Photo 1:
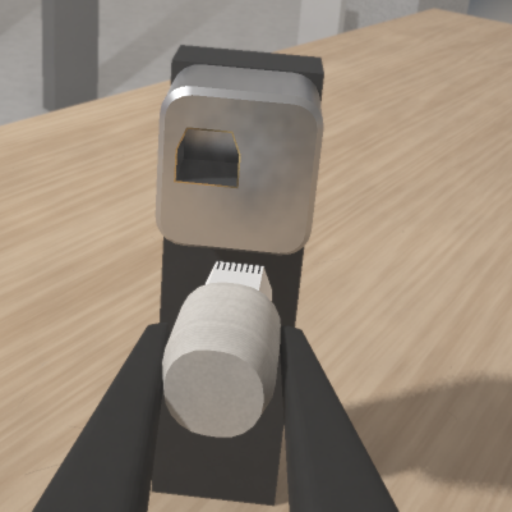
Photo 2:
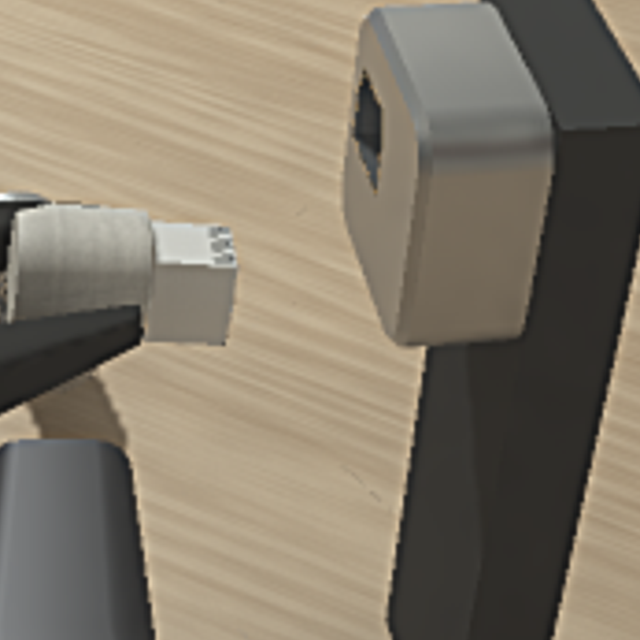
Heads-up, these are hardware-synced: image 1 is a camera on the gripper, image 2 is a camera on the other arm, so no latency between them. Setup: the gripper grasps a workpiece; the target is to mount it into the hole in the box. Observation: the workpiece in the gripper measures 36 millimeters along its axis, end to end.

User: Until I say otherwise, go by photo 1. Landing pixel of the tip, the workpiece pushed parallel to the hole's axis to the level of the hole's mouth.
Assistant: [244, 235]
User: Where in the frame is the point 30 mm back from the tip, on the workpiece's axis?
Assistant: [218, 372]
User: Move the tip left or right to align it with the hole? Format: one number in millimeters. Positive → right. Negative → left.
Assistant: -13
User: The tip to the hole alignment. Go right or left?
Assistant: left
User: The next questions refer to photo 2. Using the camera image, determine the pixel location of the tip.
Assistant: [227, 281]
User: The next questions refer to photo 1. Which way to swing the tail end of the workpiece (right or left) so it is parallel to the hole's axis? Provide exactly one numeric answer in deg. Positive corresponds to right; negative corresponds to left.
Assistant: +4.6
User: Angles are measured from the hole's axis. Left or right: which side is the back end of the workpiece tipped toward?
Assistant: Left
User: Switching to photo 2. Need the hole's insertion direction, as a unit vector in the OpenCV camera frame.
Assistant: [0.98, -0.06, 0.18]
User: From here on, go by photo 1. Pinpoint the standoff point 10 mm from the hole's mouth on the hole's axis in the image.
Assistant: [203, 174]
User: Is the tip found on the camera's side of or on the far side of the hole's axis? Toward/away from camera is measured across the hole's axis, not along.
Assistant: far side
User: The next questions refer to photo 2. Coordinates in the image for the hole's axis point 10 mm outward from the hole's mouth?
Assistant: [311, 130]
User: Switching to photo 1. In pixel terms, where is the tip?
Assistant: [238, 292]
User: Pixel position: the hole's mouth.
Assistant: [207, 157]
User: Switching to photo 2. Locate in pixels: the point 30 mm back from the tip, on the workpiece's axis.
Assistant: [51, 270]
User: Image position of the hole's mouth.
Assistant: [368, 126]
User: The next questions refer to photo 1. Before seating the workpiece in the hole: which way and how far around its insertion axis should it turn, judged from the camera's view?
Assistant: clockwise 2.1°
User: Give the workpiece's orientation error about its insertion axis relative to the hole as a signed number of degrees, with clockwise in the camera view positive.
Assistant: -2.1°
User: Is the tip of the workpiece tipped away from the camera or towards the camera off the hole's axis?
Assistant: away
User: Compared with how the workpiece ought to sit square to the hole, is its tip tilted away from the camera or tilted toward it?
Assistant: Away from the camera
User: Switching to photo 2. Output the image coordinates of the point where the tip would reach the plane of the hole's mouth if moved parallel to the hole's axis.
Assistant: [371, 271]
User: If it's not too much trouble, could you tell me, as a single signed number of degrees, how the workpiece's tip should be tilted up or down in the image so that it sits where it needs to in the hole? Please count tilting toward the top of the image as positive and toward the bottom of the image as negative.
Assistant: +7.6°
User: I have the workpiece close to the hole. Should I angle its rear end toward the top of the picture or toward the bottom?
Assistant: Bottom
